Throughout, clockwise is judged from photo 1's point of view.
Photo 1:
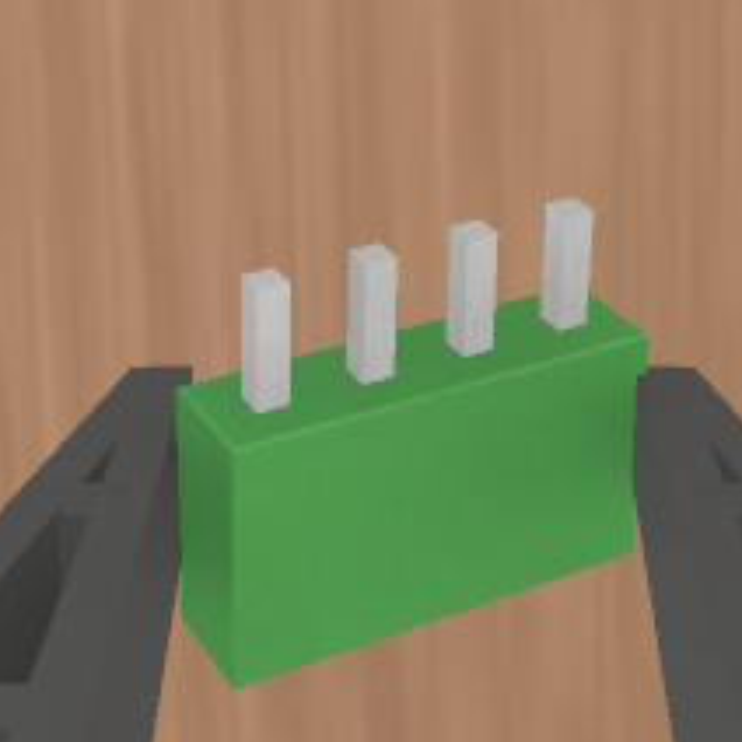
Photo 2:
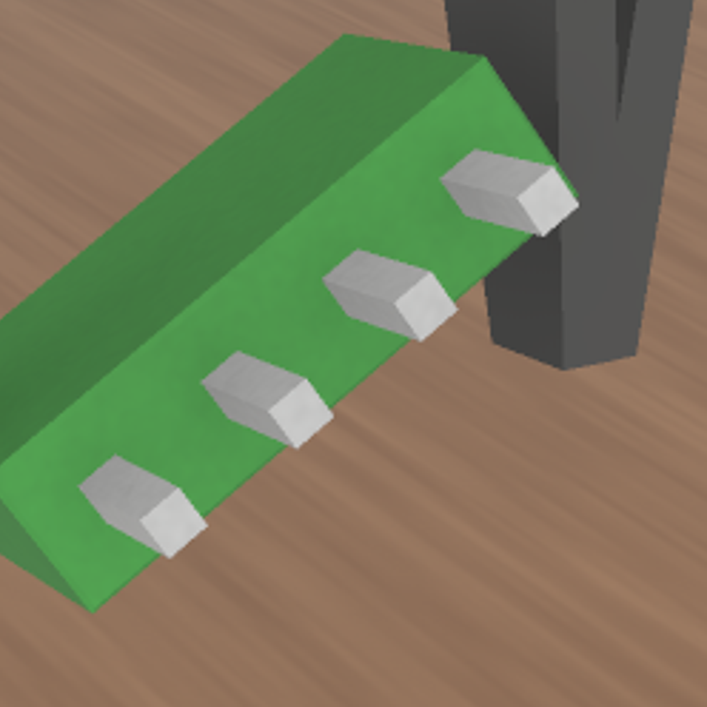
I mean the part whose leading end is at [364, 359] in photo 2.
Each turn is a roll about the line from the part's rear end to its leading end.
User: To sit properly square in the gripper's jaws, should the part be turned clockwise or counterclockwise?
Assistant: Clockwise
